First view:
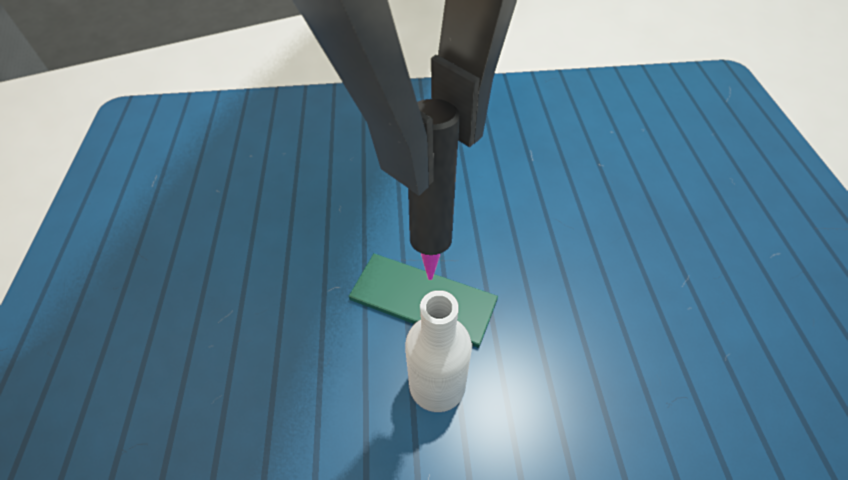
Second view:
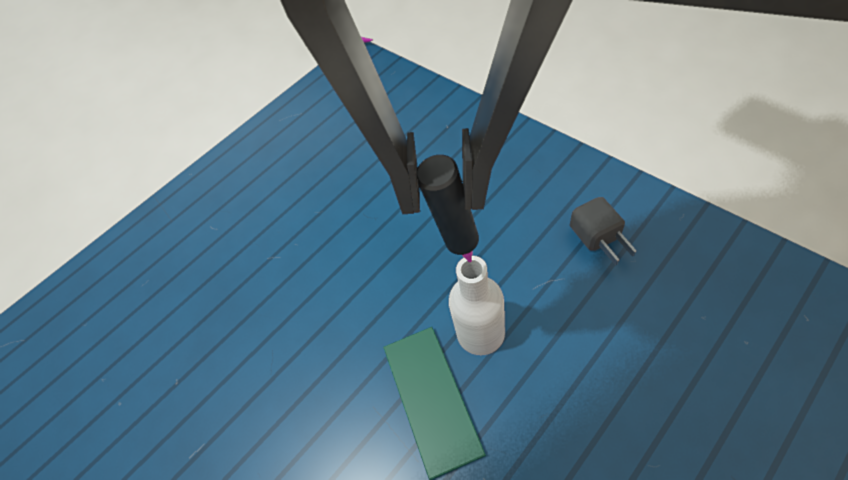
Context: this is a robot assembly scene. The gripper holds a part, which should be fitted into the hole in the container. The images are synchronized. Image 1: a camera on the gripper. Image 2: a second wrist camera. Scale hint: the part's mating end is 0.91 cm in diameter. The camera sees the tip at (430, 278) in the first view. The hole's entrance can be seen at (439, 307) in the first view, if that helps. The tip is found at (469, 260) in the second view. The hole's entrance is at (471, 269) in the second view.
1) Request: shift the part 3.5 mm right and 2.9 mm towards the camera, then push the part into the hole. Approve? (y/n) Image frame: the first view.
No. Tilt the part's upper end 6° towards the camera, pivoting on its tip. Then make that move, and slide it straight in.
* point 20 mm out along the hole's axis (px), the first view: (439, 280)
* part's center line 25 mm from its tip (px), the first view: (430, 231)
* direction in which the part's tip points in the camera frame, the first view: [0.00, 0.68, 0.73]
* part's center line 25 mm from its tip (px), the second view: (460, 235)
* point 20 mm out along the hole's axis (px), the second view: (468, 248)
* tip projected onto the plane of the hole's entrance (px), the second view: (472, 277)
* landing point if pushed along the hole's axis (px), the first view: (430, 300)
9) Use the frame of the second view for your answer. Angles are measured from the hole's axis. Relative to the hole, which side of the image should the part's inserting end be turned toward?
Left
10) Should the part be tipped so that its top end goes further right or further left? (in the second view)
right
